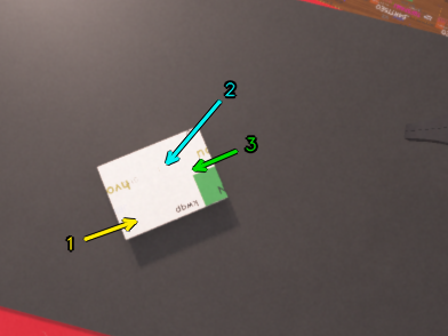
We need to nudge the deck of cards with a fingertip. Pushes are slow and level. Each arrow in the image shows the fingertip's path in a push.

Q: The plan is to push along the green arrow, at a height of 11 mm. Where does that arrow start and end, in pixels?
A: From (235, 151) to (195, 168)

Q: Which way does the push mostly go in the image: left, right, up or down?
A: left

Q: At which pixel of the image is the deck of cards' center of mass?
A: (162, 183)

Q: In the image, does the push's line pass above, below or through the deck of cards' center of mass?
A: Through it

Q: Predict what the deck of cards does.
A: It slides along with almost no turn.
